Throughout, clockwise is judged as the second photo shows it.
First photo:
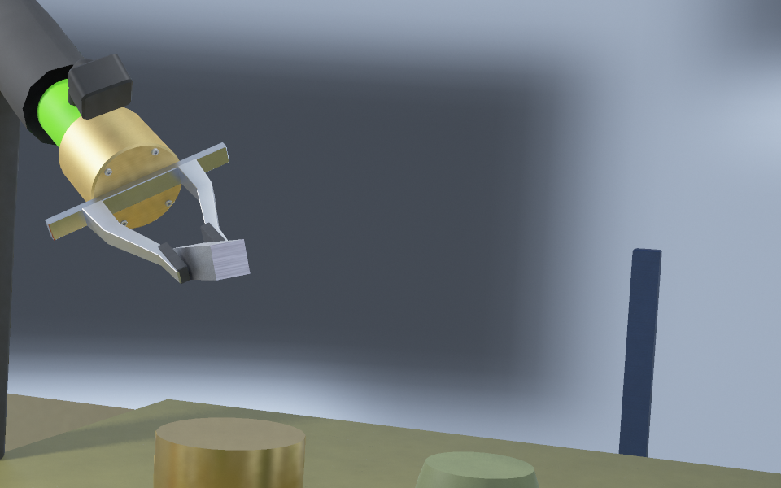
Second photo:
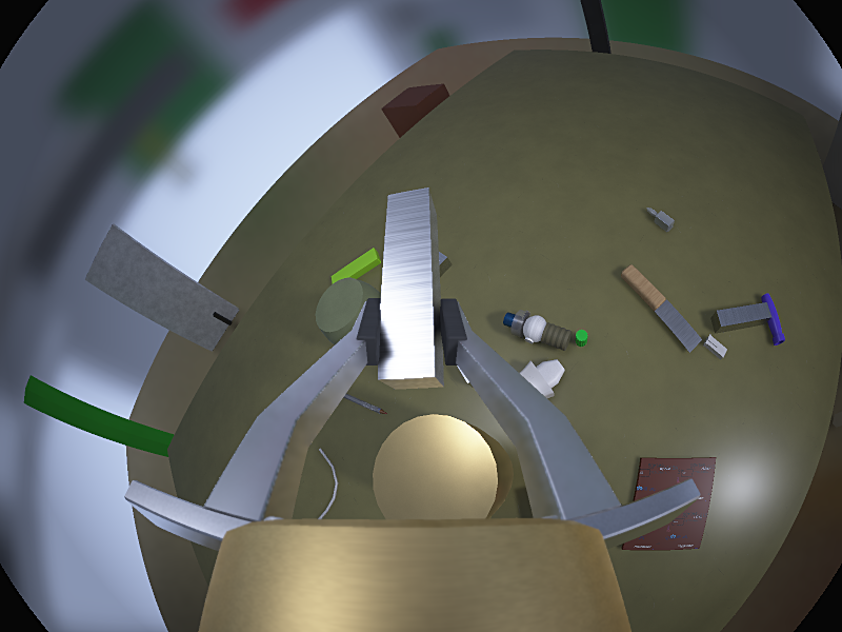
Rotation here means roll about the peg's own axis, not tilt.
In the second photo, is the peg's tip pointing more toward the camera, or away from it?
Away
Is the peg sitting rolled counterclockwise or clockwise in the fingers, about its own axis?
Counterclockwise
